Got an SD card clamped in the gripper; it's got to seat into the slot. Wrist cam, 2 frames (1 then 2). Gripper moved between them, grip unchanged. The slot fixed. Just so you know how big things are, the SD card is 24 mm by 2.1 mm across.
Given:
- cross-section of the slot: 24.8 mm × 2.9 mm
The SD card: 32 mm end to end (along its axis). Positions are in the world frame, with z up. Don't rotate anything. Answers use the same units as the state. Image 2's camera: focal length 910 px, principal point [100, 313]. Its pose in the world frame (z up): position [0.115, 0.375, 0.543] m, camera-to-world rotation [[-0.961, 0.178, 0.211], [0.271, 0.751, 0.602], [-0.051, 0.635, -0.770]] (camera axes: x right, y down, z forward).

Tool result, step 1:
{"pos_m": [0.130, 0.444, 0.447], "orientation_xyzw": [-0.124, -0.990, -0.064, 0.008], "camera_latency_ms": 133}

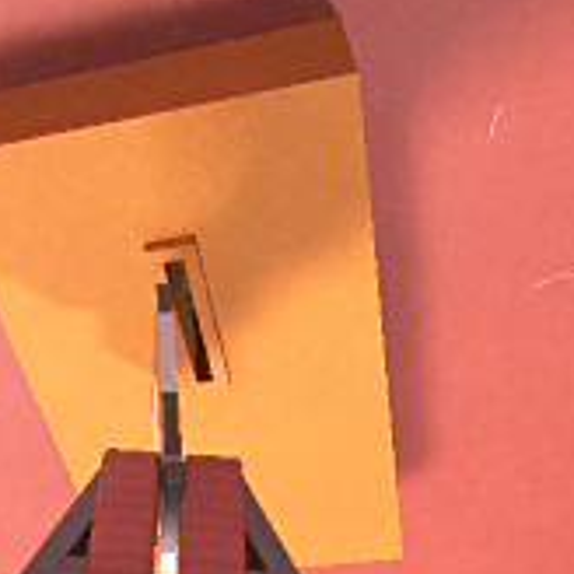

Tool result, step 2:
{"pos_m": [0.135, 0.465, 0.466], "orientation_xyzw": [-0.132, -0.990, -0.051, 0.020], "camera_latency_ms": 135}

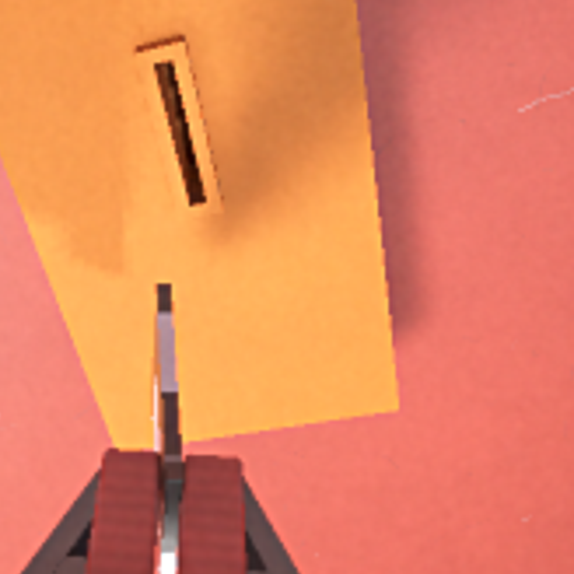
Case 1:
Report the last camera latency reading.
135 ms

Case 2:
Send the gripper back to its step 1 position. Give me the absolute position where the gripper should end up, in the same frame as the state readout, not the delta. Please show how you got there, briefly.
Now at [0.135, 0.465, 0.466]
Move by [-0.005, -0.021, -0.019]
x: 0.135 - 0.005 = 0.130
y: 0.465 - 0.021 = 0.444
z: 0.466 - 0.019 = 0.447
=> [0.130, 0.444, 0.447]

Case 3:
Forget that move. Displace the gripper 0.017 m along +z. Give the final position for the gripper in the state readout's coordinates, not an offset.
[0.135, 0.465, 0.483]
